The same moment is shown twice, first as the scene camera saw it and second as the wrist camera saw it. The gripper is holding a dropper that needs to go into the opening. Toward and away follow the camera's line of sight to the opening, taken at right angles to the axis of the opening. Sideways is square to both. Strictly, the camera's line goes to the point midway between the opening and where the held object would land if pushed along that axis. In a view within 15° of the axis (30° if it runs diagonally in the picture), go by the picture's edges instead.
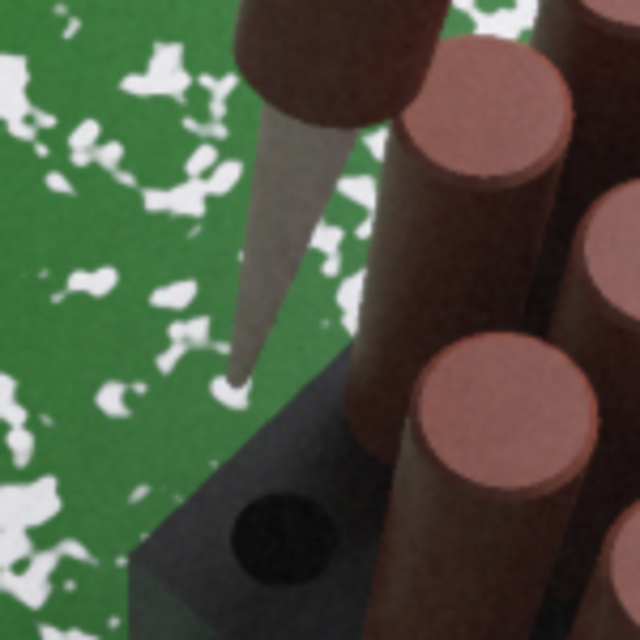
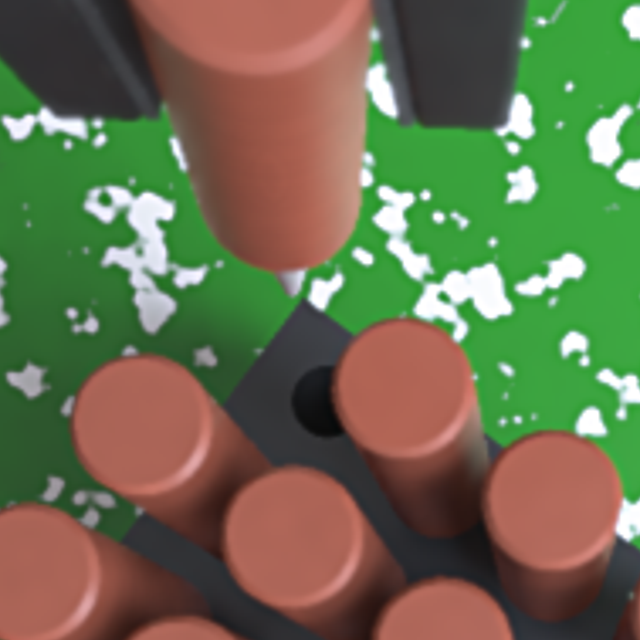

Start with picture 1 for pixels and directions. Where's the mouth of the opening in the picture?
(283, 539)
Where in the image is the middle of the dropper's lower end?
(236, 381)
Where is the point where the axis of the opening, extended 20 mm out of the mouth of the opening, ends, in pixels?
(293, 460)
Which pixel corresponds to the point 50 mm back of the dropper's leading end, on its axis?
(330, 49)
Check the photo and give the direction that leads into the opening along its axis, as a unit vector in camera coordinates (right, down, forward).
[0.01, 0.31, 0.95]
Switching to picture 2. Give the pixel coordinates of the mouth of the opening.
(327, 401)
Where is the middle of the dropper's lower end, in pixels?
(291, 288)
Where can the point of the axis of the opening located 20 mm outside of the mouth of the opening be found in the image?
(307, 368)
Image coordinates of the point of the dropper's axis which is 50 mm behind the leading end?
(278, 188)
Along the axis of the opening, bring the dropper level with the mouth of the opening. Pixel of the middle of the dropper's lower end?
(329, 360)
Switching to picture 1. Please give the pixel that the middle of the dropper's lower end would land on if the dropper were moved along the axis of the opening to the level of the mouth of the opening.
(224, 530)
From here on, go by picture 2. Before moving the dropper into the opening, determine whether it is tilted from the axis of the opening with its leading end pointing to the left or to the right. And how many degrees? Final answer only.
Left, 4°
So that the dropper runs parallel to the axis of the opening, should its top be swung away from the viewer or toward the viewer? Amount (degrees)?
Away, 10°
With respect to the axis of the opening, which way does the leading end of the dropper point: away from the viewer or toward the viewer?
Away
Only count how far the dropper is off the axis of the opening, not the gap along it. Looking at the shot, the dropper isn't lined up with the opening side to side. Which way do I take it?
Left
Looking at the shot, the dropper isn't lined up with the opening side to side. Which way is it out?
Right
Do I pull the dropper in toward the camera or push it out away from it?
Pull it in toward the camera, 6.1 mm.
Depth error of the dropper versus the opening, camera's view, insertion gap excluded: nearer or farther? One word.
farther
